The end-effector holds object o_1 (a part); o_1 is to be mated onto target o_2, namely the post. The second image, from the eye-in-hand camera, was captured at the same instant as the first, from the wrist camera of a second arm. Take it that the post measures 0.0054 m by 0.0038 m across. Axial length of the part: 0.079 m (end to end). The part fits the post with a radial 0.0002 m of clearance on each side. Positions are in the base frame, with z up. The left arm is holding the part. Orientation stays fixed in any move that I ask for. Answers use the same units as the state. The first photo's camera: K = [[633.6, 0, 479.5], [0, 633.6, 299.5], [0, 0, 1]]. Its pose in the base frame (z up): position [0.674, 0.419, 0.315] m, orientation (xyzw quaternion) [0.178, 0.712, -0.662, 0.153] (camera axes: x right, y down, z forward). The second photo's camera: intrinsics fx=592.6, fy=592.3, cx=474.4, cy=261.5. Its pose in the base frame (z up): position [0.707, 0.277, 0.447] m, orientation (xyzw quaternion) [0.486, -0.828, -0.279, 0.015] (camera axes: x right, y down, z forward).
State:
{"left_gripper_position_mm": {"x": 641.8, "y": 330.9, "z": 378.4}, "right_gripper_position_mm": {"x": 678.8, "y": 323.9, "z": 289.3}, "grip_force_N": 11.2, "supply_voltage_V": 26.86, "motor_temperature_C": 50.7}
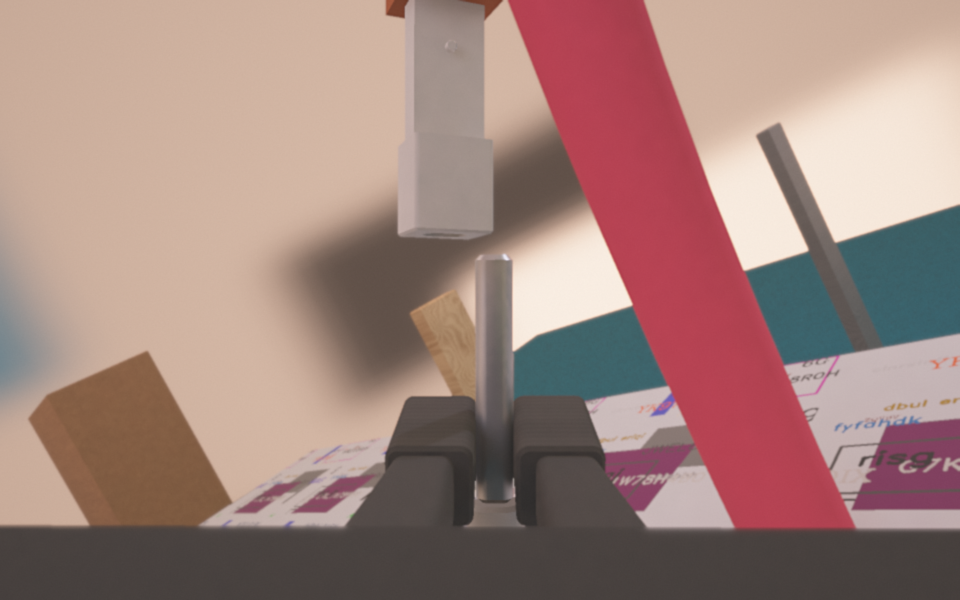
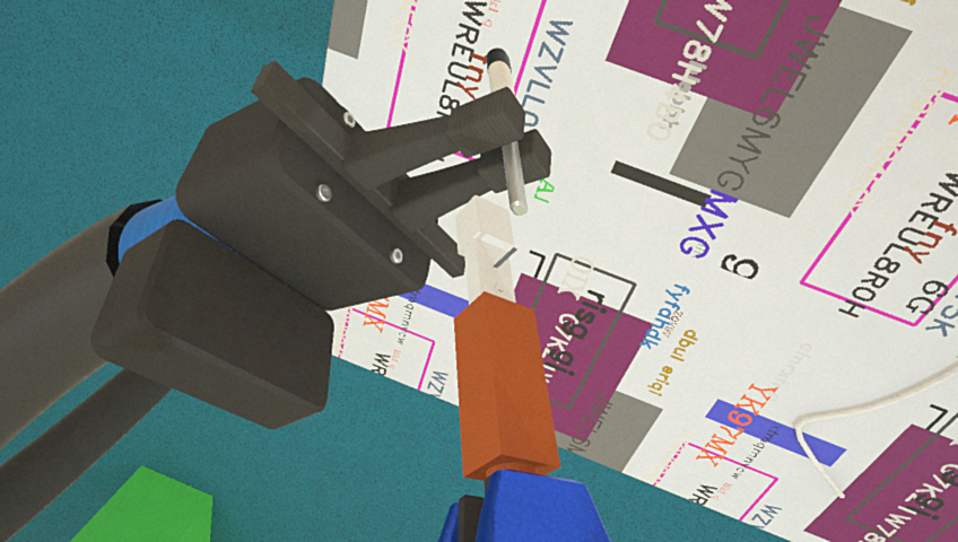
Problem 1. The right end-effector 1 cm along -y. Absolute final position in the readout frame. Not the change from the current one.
{"x": 678.8, "y": 313.9, "z": 289.3}
